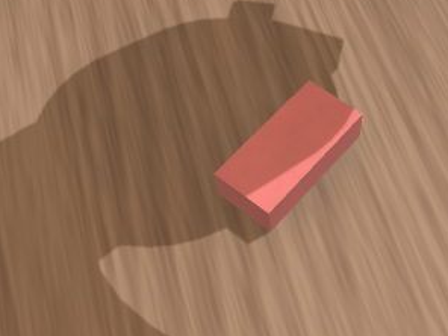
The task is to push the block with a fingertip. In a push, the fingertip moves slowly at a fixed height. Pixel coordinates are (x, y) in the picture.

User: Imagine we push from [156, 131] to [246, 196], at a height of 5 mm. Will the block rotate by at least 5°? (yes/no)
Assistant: yes
